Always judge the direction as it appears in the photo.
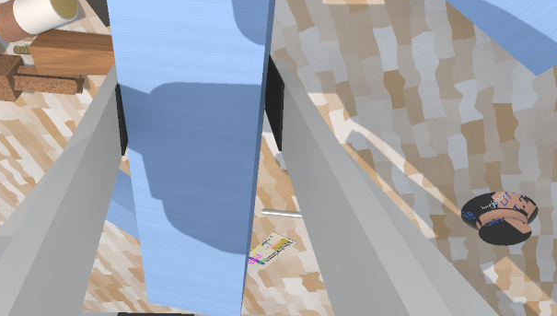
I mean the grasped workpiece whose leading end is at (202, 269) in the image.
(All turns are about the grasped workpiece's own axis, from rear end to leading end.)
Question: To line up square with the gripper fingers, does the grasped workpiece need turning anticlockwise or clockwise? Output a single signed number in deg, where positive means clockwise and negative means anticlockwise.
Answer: -13.0

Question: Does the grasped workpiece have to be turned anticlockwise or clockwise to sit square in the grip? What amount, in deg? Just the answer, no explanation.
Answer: 13.0 degrees anticlockwise
